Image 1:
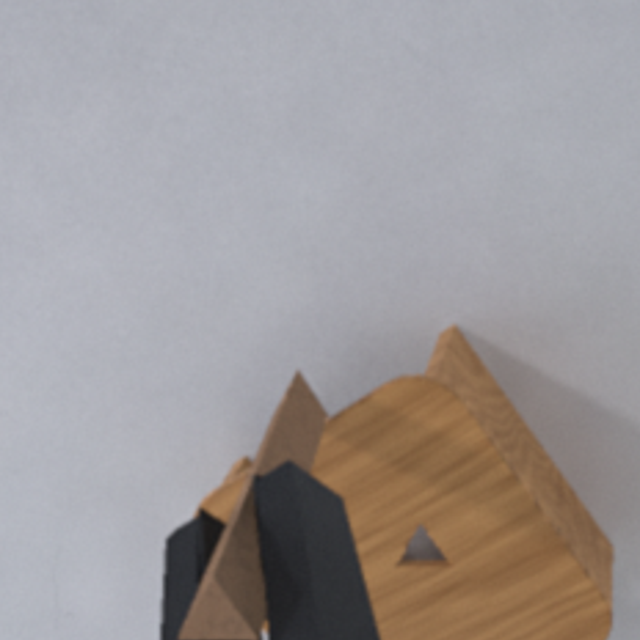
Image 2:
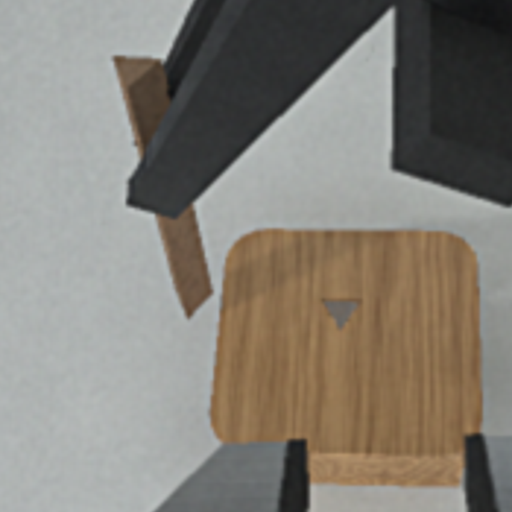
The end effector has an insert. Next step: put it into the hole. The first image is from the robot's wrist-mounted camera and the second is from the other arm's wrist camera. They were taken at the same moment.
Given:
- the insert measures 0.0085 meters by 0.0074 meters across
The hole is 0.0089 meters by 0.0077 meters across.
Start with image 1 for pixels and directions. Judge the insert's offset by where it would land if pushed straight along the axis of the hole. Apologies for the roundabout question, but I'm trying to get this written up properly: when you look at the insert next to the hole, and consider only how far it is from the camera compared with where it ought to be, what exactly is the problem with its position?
It's too close to the camera
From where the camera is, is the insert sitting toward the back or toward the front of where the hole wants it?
front
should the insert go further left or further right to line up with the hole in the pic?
further right
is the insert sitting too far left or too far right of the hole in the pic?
too far left
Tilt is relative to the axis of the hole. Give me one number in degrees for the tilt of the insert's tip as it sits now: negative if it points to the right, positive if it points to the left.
+4.2°
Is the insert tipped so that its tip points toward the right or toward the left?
Its tip points toward the left.
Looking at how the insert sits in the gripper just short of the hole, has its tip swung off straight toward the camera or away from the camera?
Its tip has swung 5.9° away from the camera.
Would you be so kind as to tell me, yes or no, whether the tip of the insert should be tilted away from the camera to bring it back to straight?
No
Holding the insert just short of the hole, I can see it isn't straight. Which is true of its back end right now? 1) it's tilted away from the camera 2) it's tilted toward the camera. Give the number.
2
